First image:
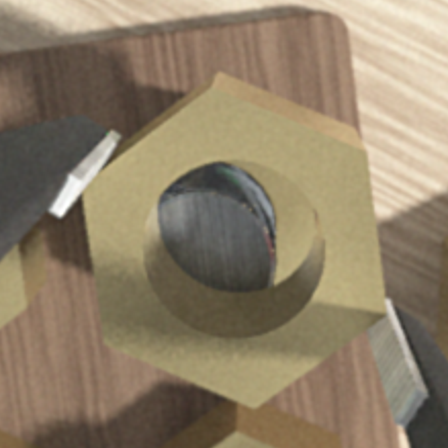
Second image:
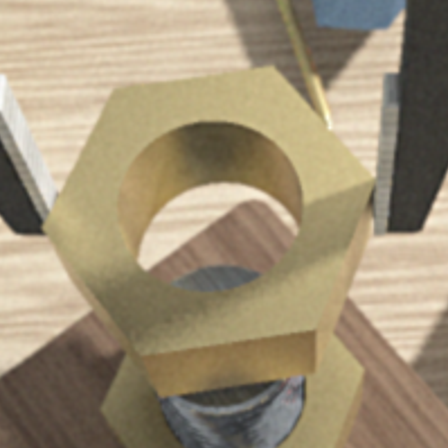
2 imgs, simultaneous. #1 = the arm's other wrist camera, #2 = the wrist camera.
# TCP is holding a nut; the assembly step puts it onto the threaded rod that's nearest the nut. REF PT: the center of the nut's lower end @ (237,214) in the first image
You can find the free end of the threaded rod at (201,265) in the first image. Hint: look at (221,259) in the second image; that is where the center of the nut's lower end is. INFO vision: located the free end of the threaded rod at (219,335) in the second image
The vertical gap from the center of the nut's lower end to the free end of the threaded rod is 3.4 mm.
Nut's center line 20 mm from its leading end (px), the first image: (233,249)
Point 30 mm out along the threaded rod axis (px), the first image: (190,324)
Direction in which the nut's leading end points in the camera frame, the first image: [0.09, -0.10, 0.99]
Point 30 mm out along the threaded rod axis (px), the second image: (200,254)
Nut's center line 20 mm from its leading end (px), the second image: (210,204)
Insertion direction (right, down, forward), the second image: [0.01, 0.43, 0.90]
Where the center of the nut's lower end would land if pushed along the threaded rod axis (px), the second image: (223,268)
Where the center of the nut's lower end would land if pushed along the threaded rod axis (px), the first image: (237,210)
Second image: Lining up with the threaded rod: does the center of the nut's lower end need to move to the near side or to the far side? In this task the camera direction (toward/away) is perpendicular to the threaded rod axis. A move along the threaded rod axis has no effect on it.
Near side
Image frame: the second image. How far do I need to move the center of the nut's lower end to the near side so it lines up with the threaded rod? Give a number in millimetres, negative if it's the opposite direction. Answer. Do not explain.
10.1
